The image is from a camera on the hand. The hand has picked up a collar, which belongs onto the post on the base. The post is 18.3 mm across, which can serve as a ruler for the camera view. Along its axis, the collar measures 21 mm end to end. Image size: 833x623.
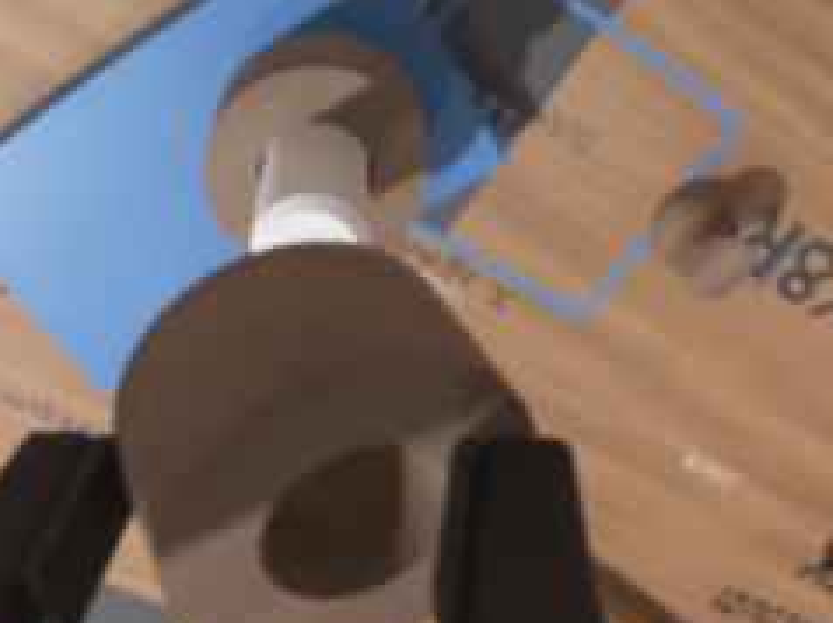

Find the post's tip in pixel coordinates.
[311, 254]
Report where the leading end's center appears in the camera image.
[290, 399]
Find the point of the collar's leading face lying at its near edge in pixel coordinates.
[298, 239]
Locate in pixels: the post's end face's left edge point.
[263, 252]
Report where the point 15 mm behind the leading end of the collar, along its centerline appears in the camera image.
[337, 488]
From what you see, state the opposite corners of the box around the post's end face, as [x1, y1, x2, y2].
[263, 211, 358, 295]
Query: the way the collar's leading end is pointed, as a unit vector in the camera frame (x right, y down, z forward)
[-0.48, -0.61, 0.64]
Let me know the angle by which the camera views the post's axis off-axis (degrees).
28
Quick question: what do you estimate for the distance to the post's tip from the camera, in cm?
16.2 cm
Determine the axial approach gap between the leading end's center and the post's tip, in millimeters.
47.5
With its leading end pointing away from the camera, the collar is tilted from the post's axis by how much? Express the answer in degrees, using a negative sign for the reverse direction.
-2
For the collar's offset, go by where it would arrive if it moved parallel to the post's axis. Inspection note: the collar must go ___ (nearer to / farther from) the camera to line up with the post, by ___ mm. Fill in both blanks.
Farther from, 7.6 mm
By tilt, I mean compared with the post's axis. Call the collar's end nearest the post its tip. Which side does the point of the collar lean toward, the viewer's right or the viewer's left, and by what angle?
The viewer's left, 20°
